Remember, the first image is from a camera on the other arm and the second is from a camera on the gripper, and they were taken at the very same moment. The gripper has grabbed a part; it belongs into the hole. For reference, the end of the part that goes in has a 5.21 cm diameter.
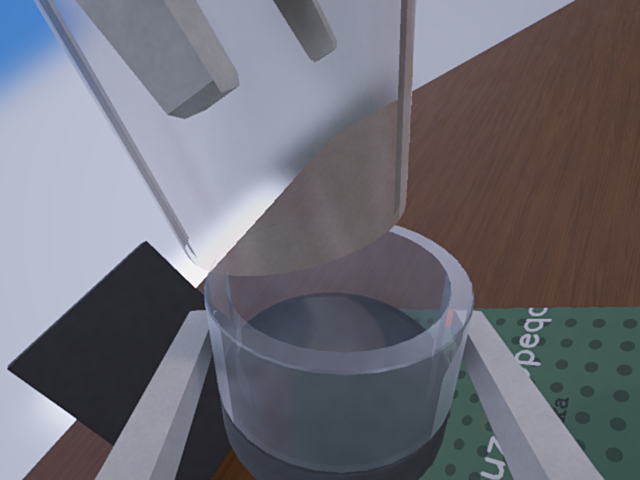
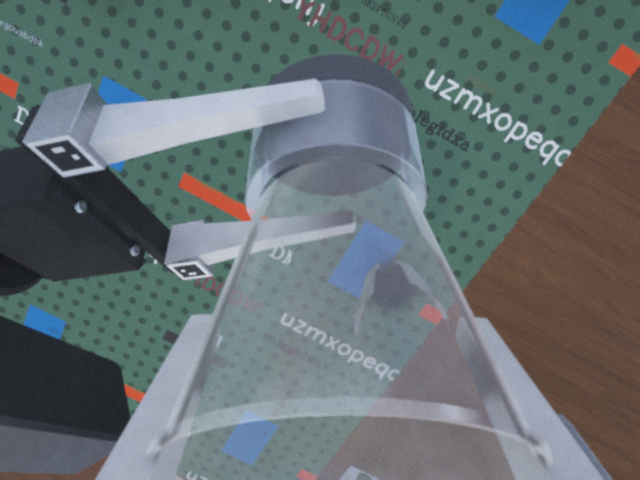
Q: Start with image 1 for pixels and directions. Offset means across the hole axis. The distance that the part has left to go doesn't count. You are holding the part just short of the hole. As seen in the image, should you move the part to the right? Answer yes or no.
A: Yes

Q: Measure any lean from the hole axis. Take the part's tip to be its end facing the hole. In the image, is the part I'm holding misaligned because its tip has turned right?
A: Yes

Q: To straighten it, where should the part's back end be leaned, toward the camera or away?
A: It should be leaned toward the camera.

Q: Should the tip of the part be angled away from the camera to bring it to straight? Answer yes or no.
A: yes

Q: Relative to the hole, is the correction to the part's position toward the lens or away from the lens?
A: Toward the lens
